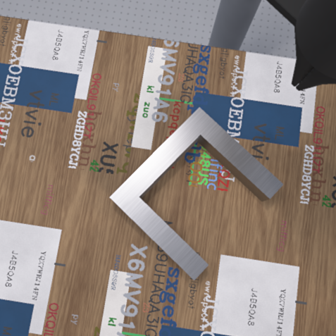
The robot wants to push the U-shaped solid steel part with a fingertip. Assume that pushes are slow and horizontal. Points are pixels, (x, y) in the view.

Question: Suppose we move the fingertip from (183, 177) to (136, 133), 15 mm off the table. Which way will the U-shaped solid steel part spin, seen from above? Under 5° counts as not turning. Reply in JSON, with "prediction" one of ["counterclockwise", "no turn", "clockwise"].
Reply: {"prediction": "no turn"}
